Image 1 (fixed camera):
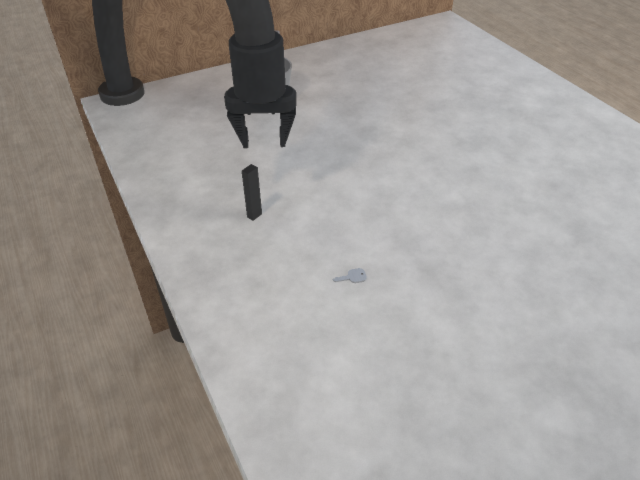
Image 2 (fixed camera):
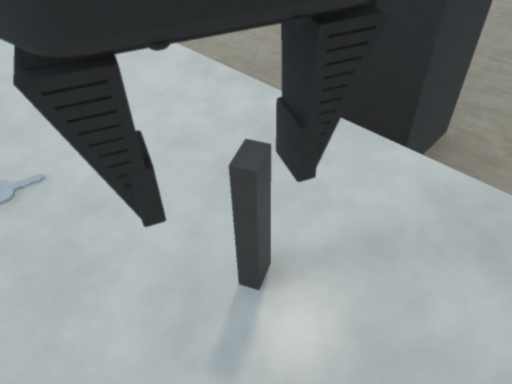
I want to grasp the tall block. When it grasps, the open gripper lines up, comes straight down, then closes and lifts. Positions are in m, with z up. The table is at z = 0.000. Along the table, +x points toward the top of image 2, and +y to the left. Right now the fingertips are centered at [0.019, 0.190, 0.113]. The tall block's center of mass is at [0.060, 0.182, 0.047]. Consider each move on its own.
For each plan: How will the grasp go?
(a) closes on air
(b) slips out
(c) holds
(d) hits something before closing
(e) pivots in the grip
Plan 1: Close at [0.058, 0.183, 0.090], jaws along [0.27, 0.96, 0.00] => c
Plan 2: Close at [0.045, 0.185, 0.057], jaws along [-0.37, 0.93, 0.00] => b
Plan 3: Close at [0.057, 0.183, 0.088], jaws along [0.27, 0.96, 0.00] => c
